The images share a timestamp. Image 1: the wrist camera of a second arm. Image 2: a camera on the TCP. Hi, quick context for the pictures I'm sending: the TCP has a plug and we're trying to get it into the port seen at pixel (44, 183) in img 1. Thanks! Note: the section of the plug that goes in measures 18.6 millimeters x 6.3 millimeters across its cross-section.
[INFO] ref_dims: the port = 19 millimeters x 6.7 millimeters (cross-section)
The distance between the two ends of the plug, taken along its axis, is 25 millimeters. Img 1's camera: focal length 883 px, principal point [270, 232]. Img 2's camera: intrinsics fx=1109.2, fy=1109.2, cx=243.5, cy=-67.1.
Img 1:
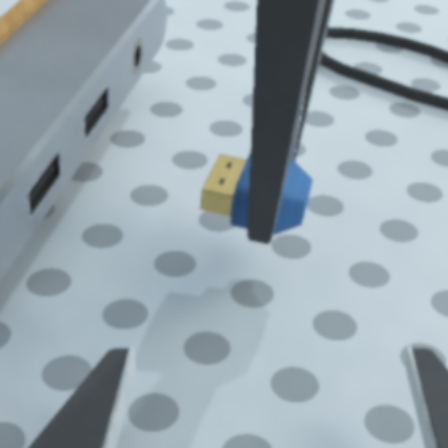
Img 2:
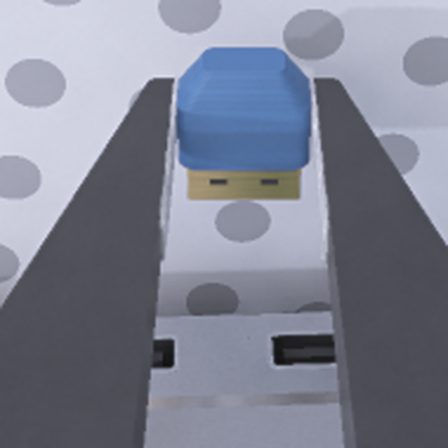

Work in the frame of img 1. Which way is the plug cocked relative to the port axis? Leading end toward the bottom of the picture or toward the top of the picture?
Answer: up
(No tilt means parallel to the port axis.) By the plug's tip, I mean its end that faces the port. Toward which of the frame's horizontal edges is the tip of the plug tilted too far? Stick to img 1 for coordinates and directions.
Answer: Toward the top edge
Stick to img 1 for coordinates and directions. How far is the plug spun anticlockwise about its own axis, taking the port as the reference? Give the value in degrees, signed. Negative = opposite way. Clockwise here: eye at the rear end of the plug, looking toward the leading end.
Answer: -2
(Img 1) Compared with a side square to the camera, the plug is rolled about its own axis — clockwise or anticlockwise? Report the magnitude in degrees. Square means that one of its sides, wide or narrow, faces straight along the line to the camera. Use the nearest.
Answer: anticlockwise, 32°
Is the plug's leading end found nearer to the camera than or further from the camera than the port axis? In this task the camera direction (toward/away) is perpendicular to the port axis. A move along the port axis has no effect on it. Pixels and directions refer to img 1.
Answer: further
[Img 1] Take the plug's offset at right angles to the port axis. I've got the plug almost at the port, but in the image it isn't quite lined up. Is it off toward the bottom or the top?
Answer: top
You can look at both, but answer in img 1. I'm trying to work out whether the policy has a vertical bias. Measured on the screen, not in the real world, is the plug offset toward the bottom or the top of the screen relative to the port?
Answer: Top
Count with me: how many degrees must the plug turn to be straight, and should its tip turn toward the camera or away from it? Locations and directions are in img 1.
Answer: 2 degrees, away from the camera.
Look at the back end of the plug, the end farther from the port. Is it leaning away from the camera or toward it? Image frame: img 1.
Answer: Away
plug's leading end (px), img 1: [209, 180]
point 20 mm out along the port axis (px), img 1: [124, 196]
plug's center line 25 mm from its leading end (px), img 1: [306, 201]
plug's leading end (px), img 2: [244, 188]
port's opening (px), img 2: [324, 348]
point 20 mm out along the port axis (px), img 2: [328, 268]
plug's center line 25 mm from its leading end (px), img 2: [244, 60]
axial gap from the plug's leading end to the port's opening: 0.0374 m
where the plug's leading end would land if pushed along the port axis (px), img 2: [244, 345]
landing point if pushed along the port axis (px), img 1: [67, 157]
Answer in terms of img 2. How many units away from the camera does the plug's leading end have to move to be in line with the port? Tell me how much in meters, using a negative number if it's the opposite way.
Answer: -0.0001
